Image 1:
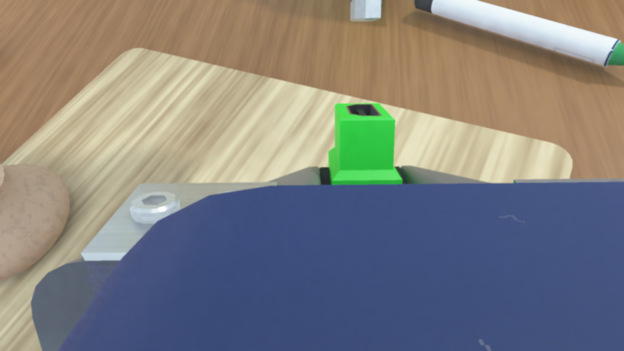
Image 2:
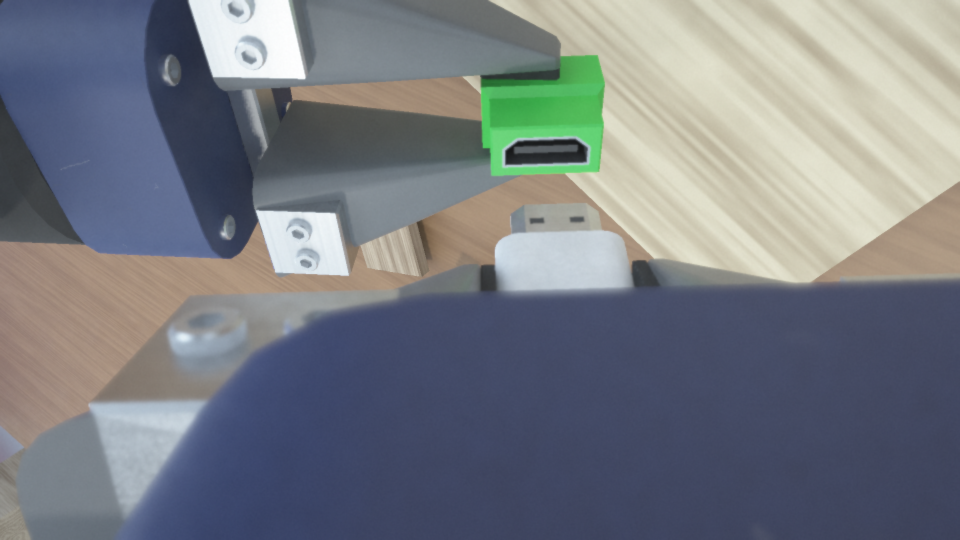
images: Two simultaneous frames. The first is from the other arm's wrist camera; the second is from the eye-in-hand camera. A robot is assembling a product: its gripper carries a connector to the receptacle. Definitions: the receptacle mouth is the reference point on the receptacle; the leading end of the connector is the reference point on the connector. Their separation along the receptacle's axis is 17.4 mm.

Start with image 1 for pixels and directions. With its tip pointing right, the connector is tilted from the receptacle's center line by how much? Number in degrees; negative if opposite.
0

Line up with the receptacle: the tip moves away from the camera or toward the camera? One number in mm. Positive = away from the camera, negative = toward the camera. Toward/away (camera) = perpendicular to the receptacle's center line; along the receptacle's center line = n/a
0

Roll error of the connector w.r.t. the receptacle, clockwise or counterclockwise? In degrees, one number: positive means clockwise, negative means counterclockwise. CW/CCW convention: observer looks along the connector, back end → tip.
0
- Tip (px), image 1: (363, 20)
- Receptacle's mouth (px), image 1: (362, 109)
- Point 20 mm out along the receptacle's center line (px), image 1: (364, 6)
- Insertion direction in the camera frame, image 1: [0.01, 0.96, 0.29]
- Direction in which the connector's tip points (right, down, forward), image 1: [0.01, 0.96, 0.29]
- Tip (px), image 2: (554, 213)
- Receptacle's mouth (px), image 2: (546, 151)
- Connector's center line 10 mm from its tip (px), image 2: (559, 256)
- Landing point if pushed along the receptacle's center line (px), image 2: (546, 151)
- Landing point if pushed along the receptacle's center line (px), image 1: (362, 109)
